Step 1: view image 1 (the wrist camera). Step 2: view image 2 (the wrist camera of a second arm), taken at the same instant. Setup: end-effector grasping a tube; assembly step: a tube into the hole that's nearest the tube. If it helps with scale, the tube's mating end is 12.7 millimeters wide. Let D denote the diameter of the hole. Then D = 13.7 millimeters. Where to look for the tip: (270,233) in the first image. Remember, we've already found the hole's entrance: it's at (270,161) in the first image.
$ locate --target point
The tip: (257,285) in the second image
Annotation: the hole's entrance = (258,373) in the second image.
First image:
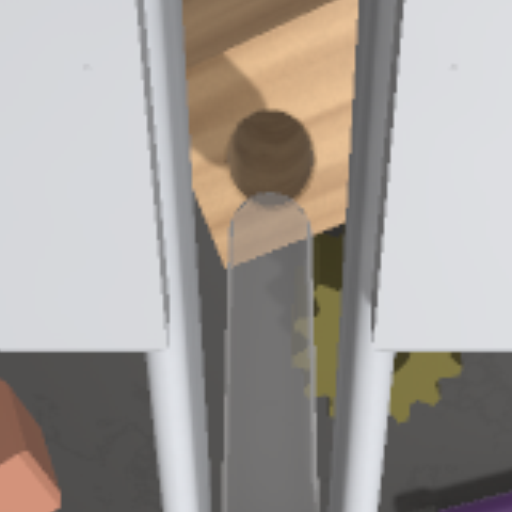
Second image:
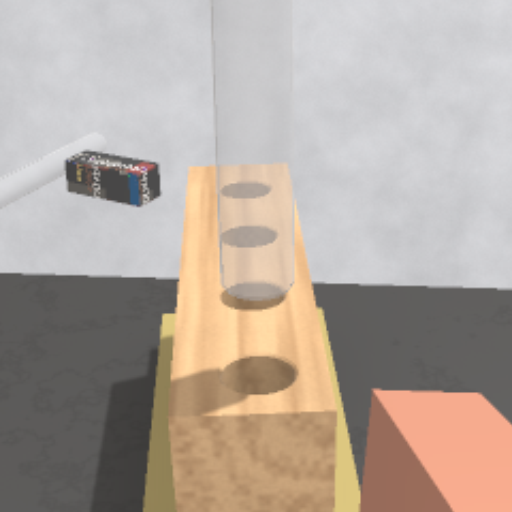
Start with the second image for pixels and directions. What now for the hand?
It's lined up and straight, so guide it straight in.
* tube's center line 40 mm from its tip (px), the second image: (252,56)
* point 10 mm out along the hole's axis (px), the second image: (257,324)
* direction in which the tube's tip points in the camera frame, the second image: [0.01, 0.90, 0.43]
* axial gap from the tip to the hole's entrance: 18 mm
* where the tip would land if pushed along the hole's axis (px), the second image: (259,373)
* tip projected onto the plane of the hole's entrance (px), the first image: (270,163)
